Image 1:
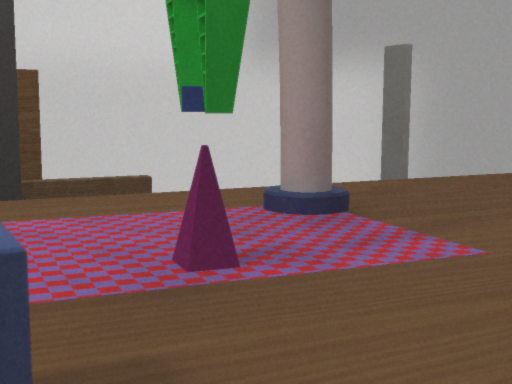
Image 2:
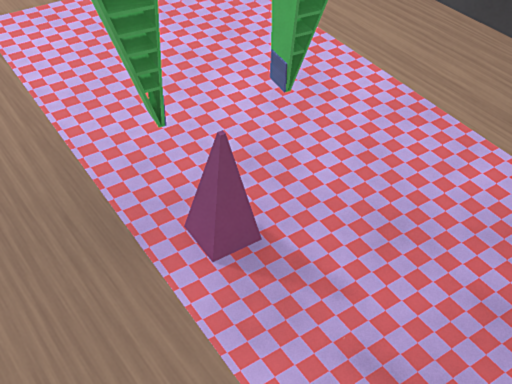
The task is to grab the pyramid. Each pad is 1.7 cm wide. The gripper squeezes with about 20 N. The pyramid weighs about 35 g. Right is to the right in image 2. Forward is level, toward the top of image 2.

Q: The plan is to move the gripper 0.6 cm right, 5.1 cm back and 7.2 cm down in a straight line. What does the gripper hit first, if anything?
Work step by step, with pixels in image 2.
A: Path of the gripper's tip: [220, 100] to [228, 264]
Height above the table: 10.1 cm to 2.9 cm
Nothing is in the way.
Answer: Nothing
